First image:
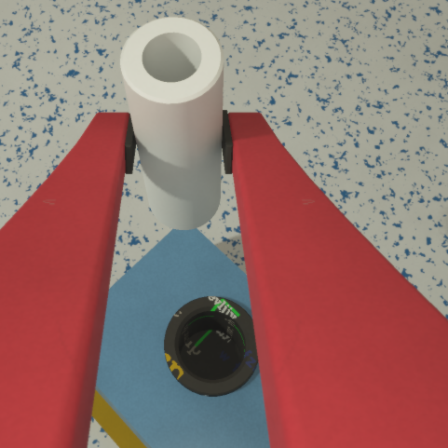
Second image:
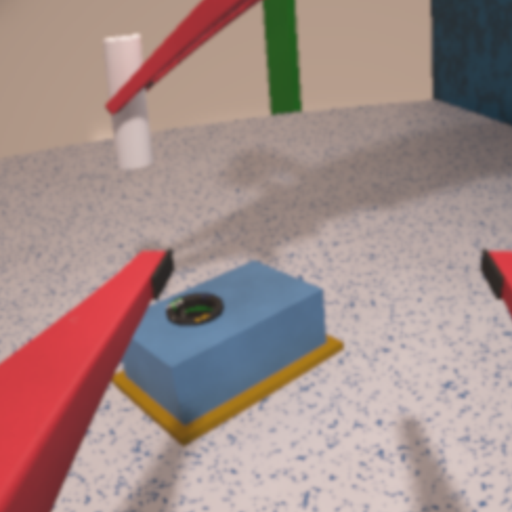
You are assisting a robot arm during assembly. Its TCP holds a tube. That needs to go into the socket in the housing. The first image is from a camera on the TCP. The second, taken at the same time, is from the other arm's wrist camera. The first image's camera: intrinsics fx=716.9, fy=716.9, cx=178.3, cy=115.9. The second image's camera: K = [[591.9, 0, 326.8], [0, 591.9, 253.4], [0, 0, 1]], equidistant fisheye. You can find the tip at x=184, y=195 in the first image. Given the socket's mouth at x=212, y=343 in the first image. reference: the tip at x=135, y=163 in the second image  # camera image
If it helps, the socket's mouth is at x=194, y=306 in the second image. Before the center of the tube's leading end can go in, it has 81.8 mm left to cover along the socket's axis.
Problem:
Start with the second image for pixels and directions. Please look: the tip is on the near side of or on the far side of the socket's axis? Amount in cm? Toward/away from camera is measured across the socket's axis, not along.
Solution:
near side, 0.33 cm

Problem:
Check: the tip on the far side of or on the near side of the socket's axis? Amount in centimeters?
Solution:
near side, 0.33 cm

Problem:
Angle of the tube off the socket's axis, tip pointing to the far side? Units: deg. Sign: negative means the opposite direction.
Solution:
2

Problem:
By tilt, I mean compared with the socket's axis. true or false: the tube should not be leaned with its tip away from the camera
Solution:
true

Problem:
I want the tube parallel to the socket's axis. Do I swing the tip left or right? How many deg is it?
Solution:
right, 1°
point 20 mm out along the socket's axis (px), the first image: x=213, y=328
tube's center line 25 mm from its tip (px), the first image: x=180, y=149
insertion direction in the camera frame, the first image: [0.02, 0.51, 0.86]
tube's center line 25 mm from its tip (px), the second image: x=129, y=111
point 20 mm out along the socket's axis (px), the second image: x=188, y=272
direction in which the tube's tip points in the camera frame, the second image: [0.02, 0.90, 0.44]
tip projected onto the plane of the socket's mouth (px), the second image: x=162, y=315
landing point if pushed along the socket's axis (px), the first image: x=186, y=295

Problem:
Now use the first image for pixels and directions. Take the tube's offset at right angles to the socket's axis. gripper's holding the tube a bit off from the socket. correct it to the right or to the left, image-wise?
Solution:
to the right

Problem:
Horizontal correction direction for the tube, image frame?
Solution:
right
